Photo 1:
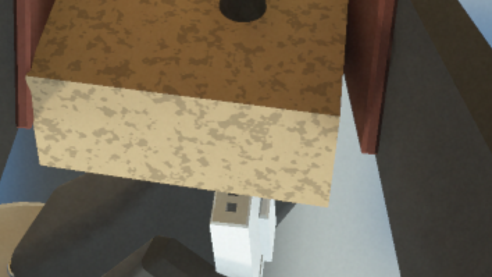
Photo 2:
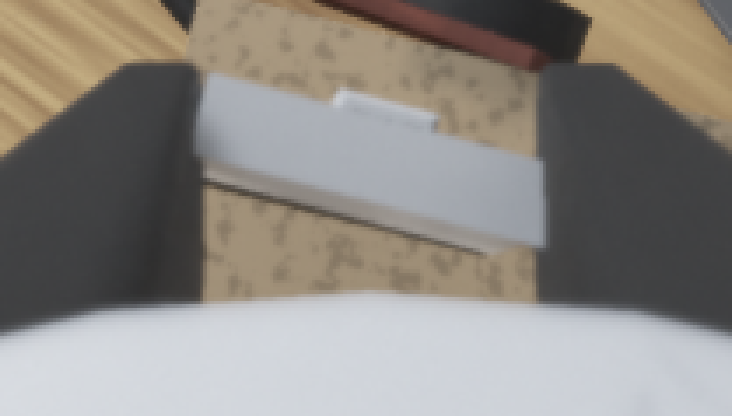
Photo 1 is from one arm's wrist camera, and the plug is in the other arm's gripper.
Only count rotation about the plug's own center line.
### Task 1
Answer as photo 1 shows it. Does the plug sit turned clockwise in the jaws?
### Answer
no
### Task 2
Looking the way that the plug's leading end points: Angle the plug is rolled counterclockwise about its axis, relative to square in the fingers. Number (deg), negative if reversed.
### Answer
-14
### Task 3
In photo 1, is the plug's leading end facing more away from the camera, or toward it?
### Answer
toward
